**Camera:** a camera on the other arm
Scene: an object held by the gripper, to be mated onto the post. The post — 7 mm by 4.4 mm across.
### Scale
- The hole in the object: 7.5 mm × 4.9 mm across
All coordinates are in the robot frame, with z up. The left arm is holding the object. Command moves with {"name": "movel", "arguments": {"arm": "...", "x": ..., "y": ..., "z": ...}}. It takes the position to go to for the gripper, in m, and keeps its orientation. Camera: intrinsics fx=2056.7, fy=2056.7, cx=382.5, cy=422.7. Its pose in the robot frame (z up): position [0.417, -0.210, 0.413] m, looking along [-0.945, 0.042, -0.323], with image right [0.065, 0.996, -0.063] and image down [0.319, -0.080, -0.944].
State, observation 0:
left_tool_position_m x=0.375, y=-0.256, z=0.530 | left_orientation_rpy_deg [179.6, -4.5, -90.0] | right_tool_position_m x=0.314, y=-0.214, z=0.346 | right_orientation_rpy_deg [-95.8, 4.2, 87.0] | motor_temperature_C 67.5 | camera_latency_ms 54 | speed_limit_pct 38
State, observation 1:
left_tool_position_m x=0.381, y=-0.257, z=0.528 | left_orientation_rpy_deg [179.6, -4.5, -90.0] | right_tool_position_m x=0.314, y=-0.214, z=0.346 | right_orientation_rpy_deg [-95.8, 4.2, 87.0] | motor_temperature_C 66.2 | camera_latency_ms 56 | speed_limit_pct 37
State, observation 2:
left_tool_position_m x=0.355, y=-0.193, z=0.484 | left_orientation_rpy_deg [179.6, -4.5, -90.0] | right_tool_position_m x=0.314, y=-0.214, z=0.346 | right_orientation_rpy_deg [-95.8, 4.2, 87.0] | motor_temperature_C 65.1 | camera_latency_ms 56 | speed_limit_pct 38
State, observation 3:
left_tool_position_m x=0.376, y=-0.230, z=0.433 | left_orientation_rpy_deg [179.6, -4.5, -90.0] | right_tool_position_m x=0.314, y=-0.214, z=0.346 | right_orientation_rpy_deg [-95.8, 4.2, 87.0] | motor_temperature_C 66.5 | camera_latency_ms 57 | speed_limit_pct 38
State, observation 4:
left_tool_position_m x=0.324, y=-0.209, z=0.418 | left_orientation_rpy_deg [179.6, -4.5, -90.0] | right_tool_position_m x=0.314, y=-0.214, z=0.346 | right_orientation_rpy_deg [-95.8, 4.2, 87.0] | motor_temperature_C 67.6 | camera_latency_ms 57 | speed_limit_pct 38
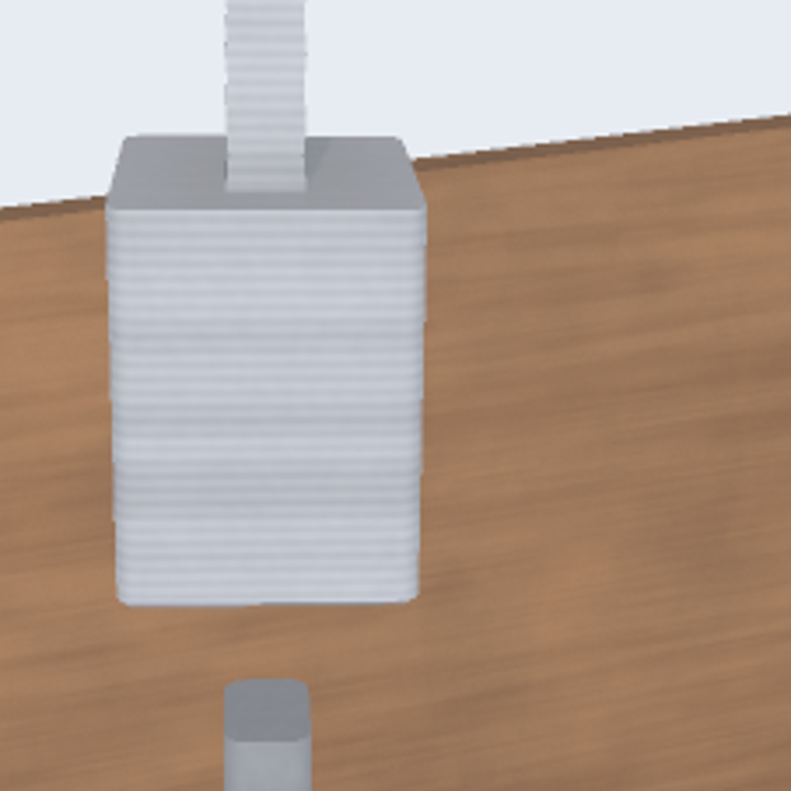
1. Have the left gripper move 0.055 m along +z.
{"name": "movel", "arguments": {"arm": "left", "x": 0.324, "y": -0.209, "z": 0.473}}

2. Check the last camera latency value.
57 ms
